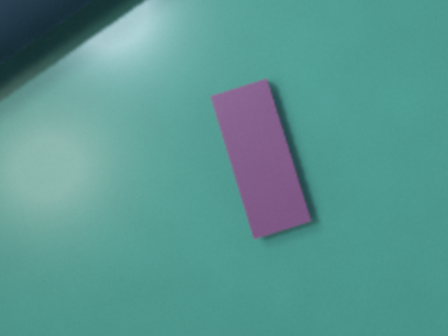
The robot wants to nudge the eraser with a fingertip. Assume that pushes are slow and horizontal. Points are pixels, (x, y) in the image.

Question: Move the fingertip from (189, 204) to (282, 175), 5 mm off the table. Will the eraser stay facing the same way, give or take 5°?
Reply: No.
